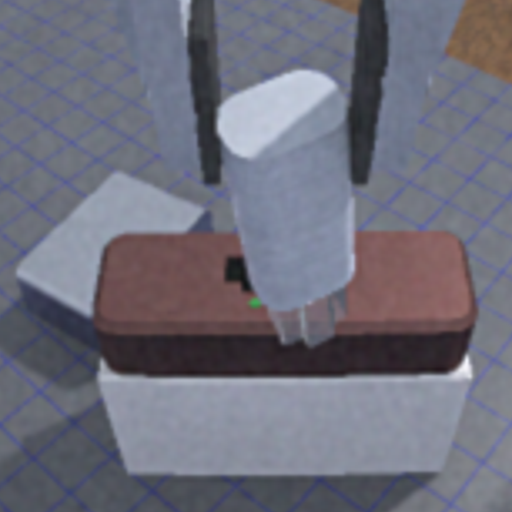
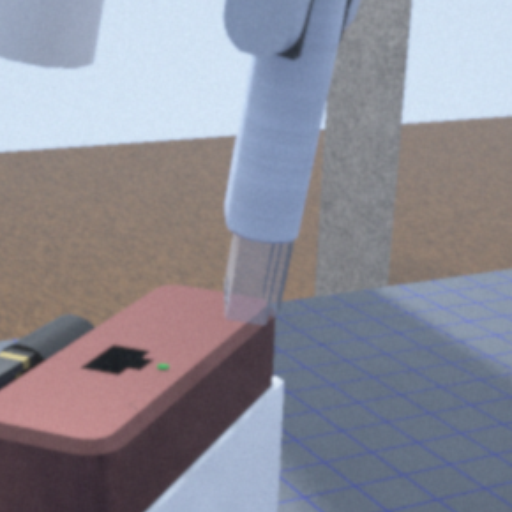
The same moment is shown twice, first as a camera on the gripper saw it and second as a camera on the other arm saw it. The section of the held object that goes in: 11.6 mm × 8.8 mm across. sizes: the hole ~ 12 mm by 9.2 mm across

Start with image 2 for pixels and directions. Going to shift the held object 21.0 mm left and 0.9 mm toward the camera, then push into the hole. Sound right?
No. Tilt the held object's upper end 8° left and 9° away from the camera, pivoting on its bottom. Turn it 25° clockwise, as seen from its upper end. Then make that move, and slide it straight in.
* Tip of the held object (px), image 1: (307, 316)
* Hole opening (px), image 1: (256, 269)
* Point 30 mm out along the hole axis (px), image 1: (251, 152)
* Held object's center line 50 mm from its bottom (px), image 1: (283, 126)
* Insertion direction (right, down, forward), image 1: [0.01, 0.72, 0.69]
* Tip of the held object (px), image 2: (244, 306)
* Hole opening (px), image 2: (116, 359)
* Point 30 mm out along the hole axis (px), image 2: (113, 178)
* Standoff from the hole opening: 9.3 mm
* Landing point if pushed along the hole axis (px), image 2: (242, 359)
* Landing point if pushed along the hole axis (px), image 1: (306, 348)
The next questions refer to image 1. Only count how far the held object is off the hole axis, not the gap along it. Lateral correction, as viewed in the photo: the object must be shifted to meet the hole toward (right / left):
Left
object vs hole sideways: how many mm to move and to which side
9.3 mm, left
